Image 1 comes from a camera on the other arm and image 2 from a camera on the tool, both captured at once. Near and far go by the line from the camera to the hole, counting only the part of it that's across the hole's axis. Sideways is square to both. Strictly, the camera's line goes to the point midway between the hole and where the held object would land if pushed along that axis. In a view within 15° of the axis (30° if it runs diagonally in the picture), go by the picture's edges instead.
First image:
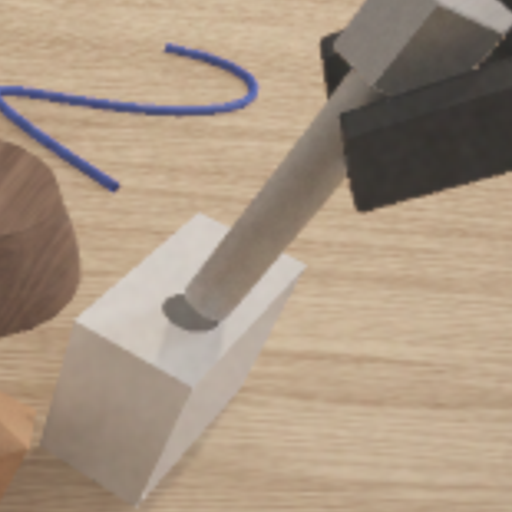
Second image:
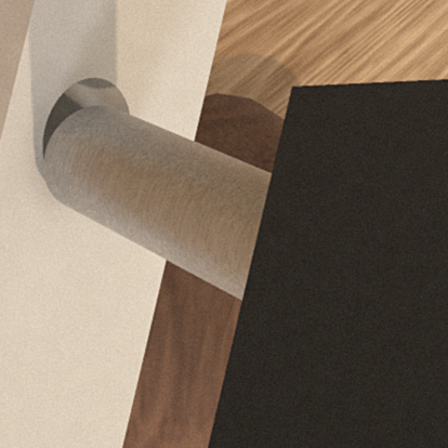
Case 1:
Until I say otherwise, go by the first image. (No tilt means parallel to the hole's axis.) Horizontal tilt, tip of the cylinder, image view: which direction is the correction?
Right

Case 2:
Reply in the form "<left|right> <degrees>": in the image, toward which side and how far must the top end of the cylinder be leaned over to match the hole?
left 13

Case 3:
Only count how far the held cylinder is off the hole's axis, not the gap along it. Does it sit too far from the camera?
Yes.

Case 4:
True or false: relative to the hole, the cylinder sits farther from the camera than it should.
True

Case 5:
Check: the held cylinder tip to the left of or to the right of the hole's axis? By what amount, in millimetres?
Right, 3.3 mm

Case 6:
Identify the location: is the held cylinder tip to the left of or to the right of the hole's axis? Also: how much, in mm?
Right, 3.3 mm
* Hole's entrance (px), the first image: (191, 312)
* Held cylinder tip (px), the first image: (207, 301)
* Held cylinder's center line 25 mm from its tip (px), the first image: (256, 241)
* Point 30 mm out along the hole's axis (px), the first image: (224, 234)
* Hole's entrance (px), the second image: (88, 136)
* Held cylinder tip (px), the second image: (92, 157)
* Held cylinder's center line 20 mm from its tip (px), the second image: (169, 194)
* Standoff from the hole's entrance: 4.3 mm
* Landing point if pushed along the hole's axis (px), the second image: (72, 153)
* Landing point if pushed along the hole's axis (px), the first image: (202, 312)

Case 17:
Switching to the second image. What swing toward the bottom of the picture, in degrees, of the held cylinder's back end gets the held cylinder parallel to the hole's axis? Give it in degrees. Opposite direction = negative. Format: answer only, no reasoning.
-7
